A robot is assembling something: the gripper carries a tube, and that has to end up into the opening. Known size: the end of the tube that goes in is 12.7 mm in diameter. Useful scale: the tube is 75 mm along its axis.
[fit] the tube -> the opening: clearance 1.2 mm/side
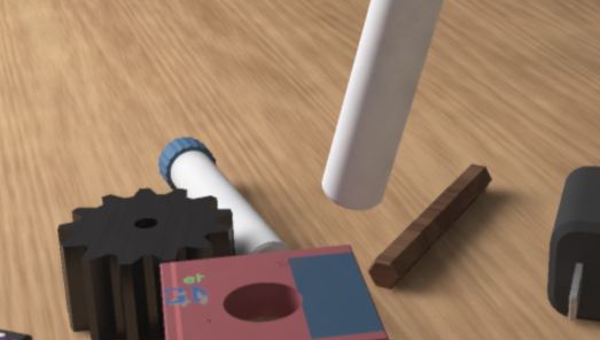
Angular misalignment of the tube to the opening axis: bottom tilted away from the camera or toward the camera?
Away

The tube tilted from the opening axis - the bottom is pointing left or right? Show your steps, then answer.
Bottom at (351, 193)
30 mm back along its center line: (388, 65)
If it were straight, that would be at (348, 50)
The difference has a component of 37.7 px right
At about 5.25 px/mm, that's 37.7 / 5.25 = 7.2 mm
Its rear end leans asin(7.2 / 30) = 14° that way, so its bottom points left
Answer: Left

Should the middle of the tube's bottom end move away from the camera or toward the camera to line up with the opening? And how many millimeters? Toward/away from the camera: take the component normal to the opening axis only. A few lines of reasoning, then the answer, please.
Bottom at (351, 193), opening at (262, 301)
Gap along the axis ≈ 13.5 mm
Pushed straight in, it lands at (352, 253)
Its miss has a component of 44.8 px away from the camera
Scale that way ≈ 2.43 px/mm
Offset = 44.8 / 2.43 = 18.4 mm
Answer: Toward, 18.4 mm

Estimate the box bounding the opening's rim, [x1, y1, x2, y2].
[223, 282, 302, 321]

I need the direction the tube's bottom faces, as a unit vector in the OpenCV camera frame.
[-0.23, 0.82, 0.52]
